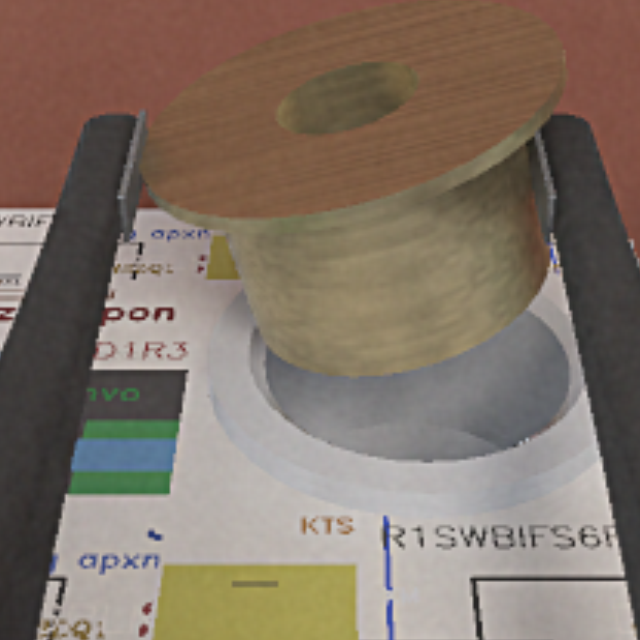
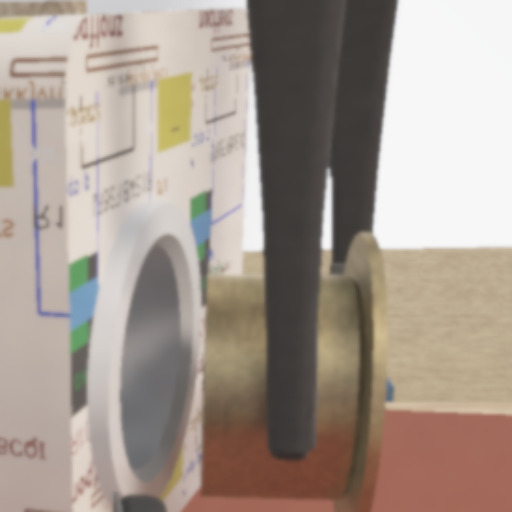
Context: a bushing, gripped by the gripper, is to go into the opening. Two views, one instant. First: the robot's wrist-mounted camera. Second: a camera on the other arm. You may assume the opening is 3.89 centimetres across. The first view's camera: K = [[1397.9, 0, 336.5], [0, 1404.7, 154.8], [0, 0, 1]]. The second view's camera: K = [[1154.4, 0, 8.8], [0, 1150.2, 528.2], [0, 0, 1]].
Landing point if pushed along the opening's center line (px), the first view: (399, 326)
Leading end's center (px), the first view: (401, 279)
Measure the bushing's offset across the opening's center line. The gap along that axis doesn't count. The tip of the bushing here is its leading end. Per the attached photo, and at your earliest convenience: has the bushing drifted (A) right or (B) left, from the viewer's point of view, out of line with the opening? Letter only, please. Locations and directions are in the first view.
B
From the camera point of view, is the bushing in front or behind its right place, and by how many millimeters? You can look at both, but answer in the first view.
Behind, 5 mm
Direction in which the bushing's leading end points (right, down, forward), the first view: [0.26, 0.85, 0.45]
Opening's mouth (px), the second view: (159, 360)
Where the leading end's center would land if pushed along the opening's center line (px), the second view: (162, 383)
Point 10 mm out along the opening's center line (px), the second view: (216, 364)
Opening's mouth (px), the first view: (417, 349)
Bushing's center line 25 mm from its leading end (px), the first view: (350, 108)
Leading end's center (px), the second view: (203, 387)
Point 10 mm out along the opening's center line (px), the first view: (419, 282)
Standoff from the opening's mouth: 7 mm
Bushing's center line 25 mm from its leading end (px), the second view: (351, 389)
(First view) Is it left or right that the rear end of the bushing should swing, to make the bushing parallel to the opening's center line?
Right
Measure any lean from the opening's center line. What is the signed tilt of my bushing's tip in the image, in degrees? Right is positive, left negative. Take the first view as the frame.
15°
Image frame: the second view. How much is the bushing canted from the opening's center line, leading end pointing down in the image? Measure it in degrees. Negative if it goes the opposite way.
+4
